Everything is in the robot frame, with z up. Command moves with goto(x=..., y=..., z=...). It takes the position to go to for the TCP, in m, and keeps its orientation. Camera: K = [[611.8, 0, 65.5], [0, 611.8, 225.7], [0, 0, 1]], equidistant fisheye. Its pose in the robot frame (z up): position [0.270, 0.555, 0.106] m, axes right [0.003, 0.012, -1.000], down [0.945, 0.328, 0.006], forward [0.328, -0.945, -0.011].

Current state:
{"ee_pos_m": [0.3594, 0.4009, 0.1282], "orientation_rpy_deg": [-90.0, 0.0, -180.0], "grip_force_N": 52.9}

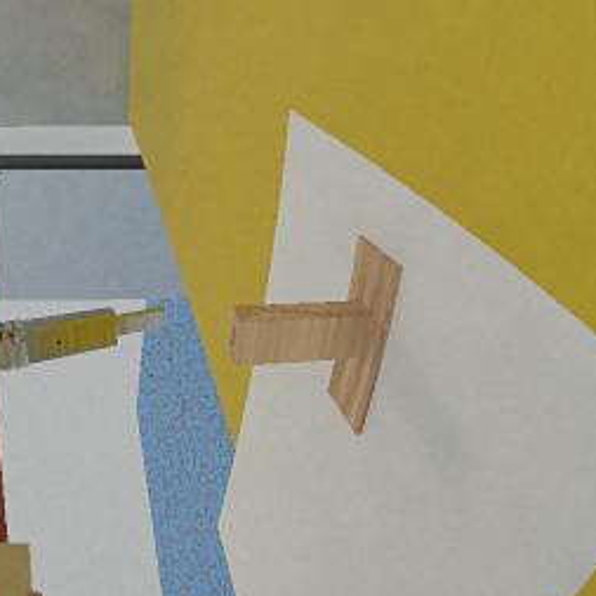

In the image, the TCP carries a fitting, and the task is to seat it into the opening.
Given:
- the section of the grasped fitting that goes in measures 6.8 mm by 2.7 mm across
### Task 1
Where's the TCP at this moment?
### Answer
[0.3594, 0.4009, 0.1282]

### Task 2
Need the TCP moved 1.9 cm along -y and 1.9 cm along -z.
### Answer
goto(x=0.3594, y=0.3819, z=0.1092)
